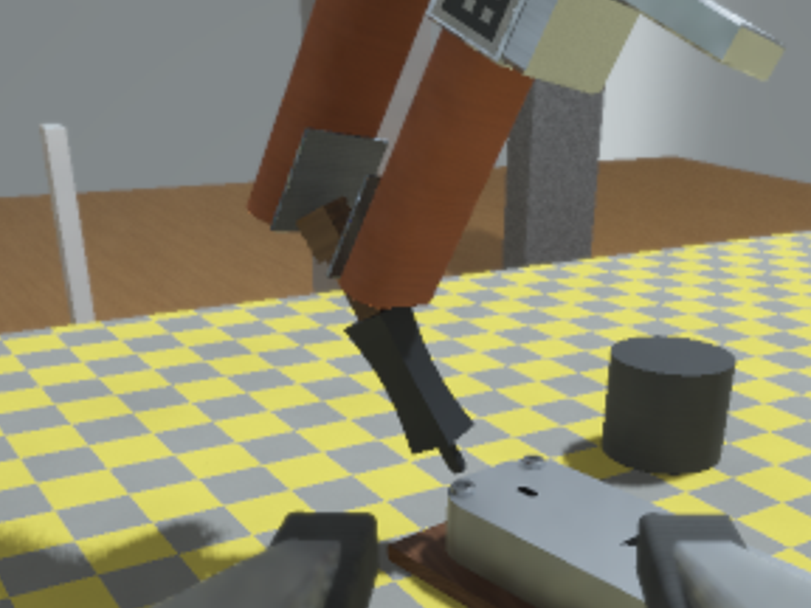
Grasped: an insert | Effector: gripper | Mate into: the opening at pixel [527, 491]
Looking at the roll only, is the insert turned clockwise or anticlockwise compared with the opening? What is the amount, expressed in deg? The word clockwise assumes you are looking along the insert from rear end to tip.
Hard to tell from this view: somewhere between 19 degrees clockwise and 43 degrees anticlockwise. I'd look again from closer, or from another side.

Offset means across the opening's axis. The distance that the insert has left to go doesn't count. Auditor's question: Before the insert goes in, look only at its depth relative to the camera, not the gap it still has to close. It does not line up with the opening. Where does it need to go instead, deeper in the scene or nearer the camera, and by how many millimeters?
Nearer the camera, 6.8 mm

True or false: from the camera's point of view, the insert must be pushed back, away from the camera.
False

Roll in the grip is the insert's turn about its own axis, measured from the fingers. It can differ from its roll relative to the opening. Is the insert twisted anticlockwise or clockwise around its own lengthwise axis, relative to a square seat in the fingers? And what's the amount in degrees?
Hard to tell from this view: probably between 36 degrees clockwise and 26 degrees anticlockwise. I'd look again from closer, or from another side.

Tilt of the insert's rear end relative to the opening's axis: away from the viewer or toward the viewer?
away

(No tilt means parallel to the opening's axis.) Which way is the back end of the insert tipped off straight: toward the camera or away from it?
The back end is tipped away from the camera.

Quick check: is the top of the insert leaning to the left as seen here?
Yes.

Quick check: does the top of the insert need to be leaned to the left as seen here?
No.

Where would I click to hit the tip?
(460, 471)

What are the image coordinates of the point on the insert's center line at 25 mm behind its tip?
(406, 371)

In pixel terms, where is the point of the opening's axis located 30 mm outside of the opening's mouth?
(535, 358)

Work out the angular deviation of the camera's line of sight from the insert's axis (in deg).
75

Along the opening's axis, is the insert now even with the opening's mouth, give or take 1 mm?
yes

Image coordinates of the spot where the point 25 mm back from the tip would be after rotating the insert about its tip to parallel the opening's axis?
(462, 363)

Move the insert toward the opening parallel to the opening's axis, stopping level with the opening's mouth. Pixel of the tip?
(460, 475)
